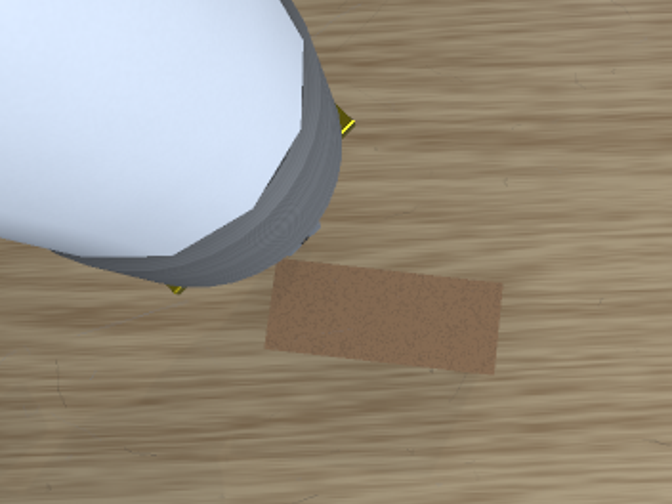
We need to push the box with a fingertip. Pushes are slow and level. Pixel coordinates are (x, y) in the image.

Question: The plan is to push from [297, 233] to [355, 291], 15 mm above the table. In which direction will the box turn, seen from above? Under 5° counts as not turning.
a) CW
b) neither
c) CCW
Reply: c
